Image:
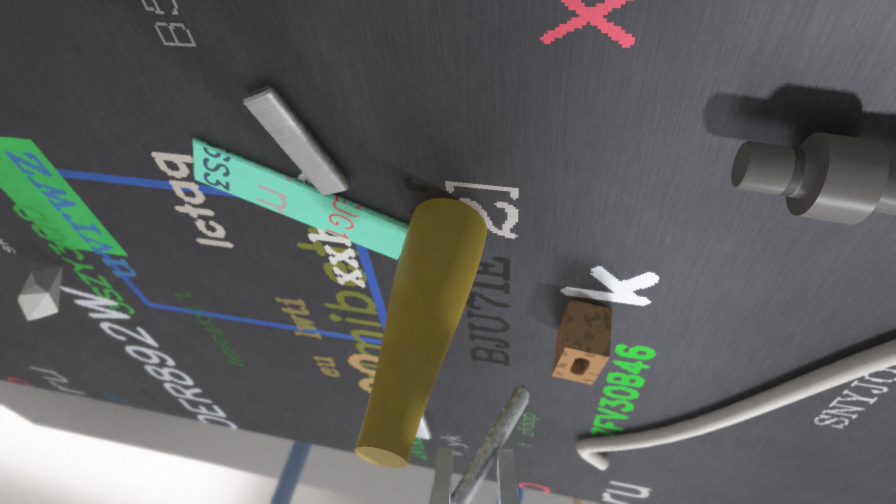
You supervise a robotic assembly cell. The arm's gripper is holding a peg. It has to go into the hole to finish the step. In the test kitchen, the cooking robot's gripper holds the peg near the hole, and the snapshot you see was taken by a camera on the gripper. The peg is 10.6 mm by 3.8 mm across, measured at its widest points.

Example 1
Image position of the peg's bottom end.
(523, 392)
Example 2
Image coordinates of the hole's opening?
(579, 367)
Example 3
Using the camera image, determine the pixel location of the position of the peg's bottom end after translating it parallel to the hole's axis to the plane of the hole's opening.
(533, 326)
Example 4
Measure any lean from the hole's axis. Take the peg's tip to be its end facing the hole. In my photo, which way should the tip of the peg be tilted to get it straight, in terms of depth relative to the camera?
Away from the camera
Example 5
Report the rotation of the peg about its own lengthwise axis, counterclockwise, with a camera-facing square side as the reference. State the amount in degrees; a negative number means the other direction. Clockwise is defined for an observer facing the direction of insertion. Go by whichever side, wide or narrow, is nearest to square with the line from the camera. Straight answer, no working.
8.4
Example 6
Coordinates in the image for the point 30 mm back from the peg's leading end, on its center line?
(465, 490)
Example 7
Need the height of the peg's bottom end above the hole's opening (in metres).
0.021 m
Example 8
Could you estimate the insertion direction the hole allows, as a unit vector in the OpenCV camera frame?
[0.22, -0.77, 0.60]
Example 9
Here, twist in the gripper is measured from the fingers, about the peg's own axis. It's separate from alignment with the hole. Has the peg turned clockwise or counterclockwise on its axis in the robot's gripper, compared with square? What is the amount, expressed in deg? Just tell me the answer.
counterclockwise, 1.9°
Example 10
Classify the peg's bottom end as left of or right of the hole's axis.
left
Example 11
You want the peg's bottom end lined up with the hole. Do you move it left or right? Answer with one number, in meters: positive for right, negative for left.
0.015
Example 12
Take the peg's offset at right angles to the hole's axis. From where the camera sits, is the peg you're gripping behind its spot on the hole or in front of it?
In front
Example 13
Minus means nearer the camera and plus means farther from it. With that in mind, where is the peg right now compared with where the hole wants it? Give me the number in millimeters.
-21 mm
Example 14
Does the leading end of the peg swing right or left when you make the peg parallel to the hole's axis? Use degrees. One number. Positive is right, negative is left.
-20.7
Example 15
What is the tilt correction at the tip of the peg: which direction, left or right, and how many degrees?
Left, 20.7°
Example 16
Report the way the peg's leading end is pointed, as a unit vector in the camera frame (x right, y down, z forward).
[0.54, -0.71, 0.45]
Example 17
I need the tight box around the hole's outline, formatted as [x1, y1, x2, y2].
[569, 358, 589, 374]
